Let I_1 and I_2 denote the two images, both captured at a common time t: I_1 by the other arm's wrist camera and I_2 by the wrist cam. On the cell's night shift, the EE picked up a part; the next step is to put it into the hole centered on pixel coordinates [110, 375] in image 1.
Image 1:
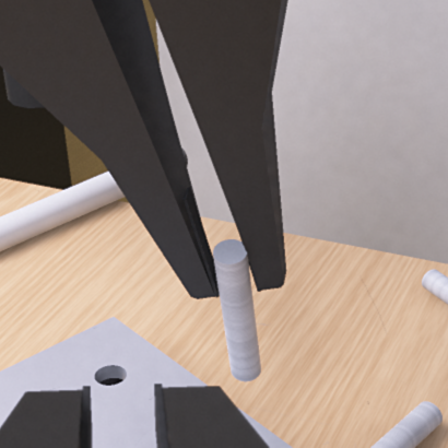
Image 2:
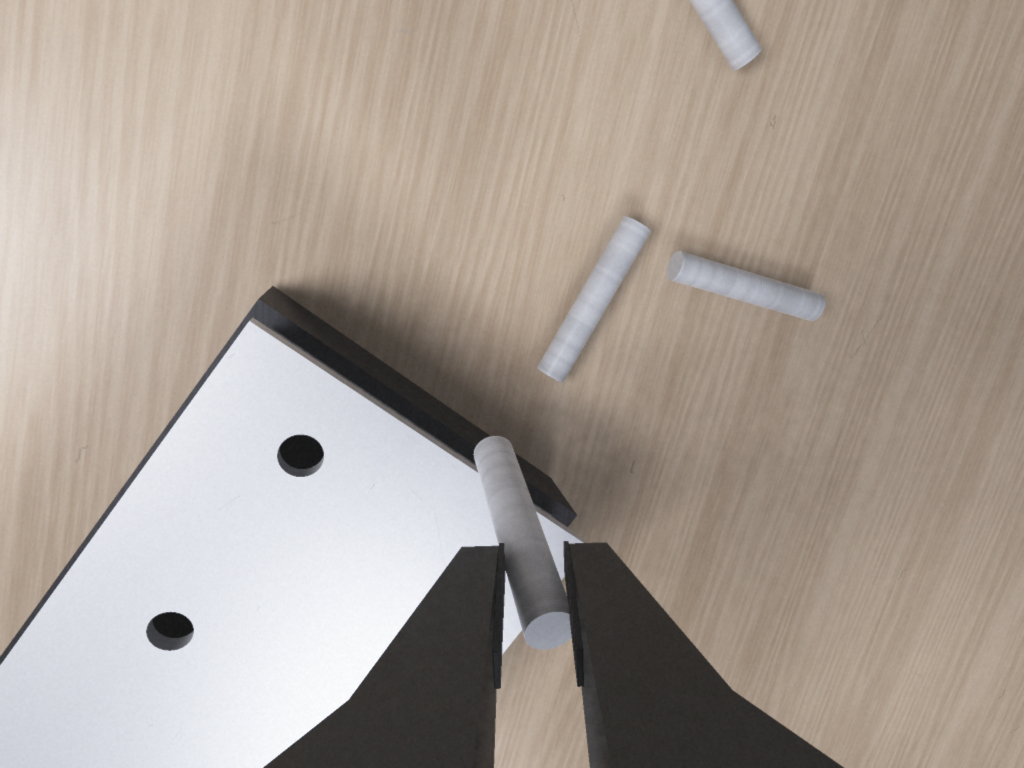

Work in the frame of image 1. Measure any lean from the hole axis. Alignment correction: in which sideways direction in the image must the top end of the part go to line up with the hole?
Right

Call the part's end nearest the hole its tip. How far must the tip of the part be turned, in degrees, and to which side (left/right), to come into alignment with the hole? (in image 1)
3.9 degrees, left

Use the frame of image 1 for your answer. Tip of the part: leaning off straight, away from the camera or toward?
Away

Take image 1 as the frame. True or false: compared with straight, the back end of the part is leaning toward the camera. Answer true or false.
true

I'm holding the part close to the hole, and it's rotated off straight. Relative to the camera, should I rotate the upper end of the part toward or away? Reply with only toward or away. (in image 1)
away

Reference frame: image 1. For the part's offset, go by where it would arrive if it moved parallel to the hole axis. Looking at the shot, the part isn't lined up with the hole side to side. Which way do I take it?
Left

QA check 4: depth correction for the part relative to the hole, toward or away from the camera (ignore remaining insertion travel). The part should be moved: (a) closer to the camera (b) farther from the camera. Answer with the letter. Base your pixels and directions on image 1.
b

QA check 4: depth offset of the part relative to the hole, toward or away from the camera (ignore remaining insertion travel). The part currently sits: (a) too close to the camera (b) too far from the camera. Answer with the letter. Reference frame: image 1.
a

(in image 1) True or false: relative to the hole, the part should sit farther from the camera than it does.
True
